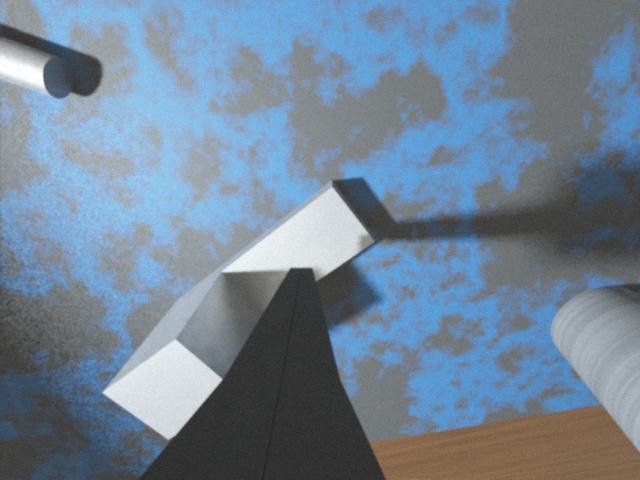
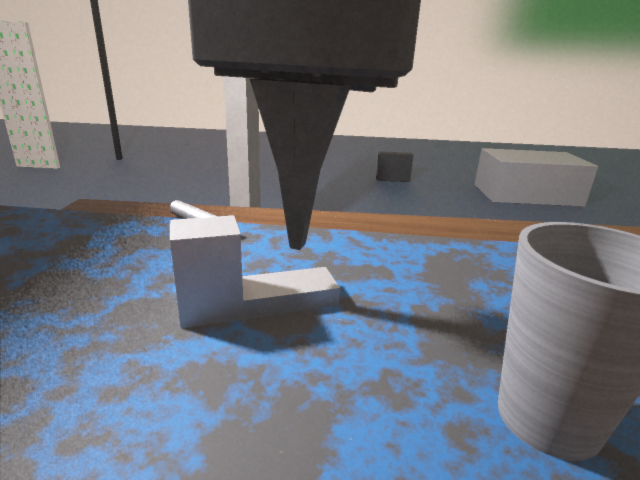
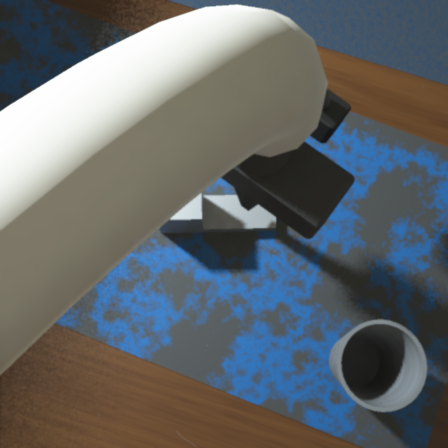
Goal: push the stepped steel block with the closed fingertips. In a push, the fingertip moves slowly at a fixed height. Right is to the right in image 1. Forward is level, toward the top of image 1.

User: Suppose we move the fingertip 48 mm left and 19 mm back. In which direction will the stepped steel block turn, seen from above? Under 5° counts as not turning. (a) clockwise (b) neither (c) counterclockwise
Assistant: c
